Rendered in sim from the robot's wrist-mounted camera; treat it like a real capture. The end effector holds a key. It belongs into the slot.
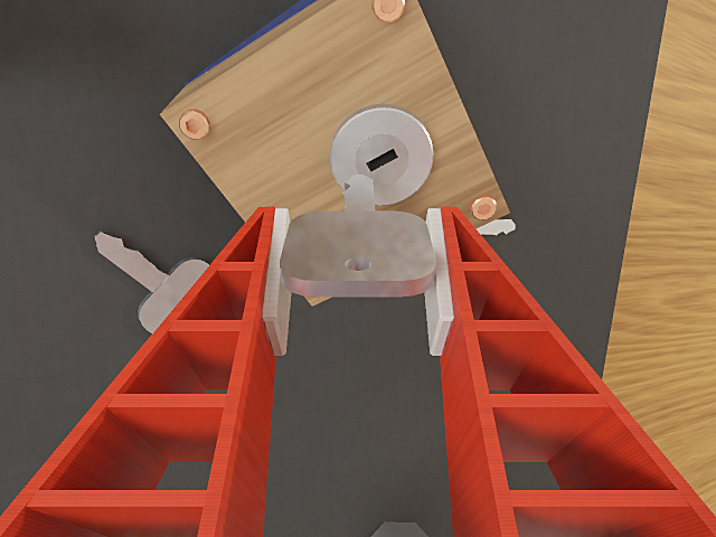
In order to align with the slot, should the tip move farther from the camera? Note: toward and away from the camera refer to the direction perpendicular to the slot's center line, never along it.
No

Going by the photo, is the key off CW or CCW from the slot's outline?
It's off 29° CW.

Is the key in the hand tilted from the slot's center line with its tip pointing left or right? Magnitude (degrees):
2° right

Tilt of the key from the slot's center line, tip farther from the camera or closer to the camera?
Farther

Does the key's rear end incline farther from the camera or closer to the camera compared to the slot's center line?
Closer
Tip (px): [358, 178]
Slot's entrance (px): [381, 160]
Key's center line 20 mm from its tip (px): [358, 216]
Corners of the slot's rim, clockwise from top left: [365, 163], [393, 148], [398, 157], [370, 171]
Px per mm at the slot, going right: 4.3
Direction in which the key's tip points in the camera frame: [0.00, -0.52, 0.86]
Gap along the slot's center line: 5.4 mm
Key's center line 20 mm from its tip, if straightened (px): [361, 221]
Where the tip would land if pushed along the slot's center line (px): [357, 168]
